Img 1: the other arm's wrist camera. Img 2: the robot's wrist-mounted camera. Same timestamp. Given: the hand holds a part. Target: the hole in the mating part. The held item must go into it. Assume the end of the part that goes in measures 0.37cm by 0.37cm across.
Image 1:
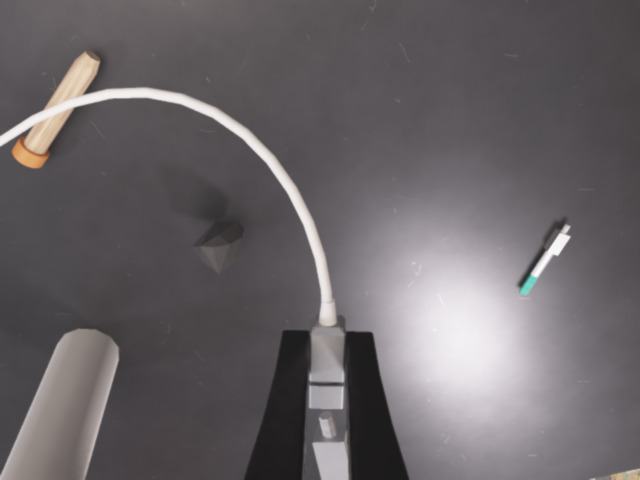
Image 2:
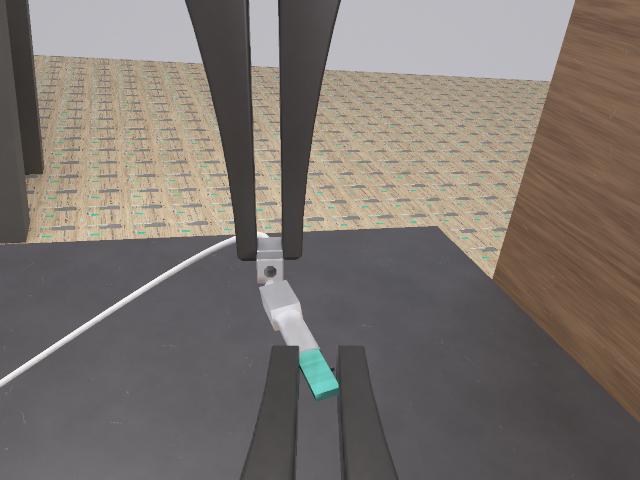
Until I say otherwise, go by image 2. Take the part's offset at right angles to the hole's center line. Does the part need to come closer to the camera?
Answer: Yes.
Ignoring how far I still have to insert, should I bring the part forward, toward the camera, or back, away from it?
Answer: I should bring it forward.
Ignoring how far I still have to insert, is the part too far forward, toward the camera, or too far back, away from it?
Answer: It's too far back.
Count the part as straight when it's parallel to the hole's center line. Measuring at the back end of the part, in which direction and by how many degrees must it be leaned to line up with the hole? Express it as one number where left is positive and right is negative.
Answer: +12°
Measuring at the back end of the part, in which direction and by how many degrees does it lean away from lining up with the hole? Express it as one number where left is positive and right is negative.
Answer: -12°
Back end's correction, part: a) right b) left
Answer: b
